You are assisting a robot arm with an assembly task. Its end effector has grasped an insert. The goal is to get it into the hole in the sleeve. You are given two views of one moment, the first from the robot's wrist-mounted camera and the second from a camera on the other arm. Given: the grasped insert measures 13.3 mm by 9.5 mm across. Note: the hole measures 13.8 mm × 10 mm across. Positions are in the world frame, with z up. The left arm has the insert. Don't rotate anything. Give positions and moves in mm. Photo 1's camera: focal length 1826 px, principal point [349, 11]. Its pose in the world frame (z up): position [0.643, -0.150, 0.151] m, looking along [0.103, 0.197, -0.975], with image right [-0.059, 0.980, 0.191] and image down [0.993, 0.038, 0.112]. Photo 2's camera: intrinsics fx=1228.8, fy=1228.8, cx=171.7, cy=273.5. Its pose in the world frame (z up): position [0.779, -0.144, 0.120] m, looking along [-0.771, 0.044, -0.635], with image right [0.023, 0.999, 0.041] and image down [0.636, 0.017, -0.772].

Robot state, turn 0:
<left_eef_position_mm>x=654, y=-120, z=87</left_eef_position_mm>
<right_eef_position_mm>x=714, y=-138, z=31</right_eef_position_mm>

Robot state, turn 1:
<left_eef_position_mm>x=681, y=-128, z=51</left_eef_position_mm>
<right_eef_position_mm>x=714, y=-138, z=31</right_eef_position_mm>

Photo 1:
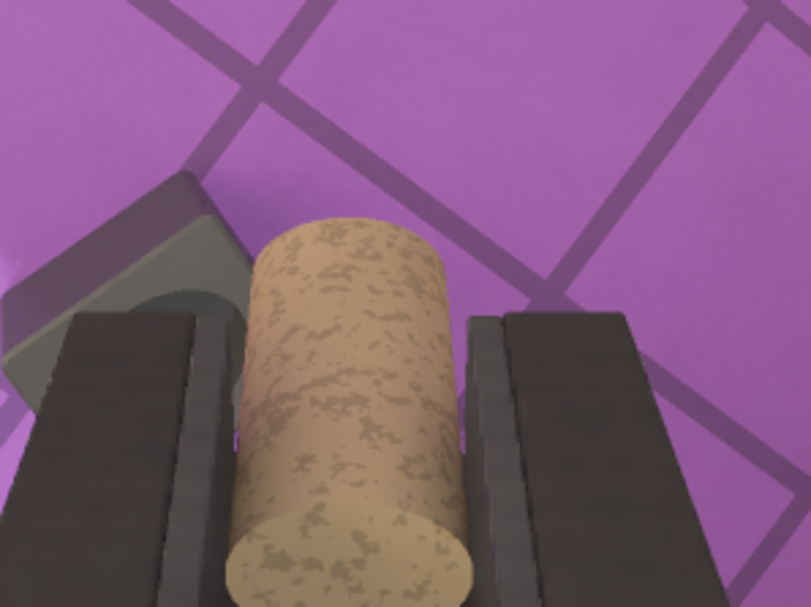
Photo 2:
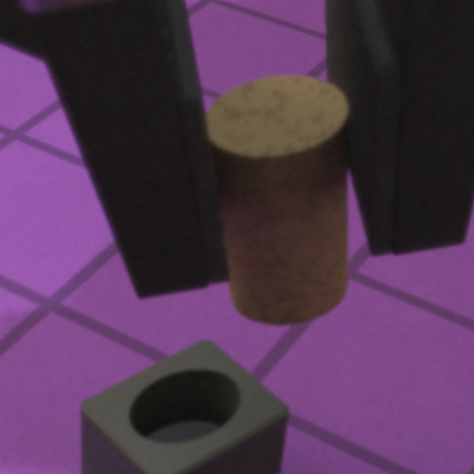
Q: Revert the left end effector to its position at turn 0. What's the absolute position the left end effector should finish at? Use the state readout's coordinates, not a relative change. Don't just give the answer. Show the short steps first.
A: Now at x=681, y=-128, z=51
Move by x=-27, y=8, z=36
x: 681 - 27 = 654
y: -128 + 8 = -120
z: 51 + 36 = 87
=> x=654, y=-120, z=87
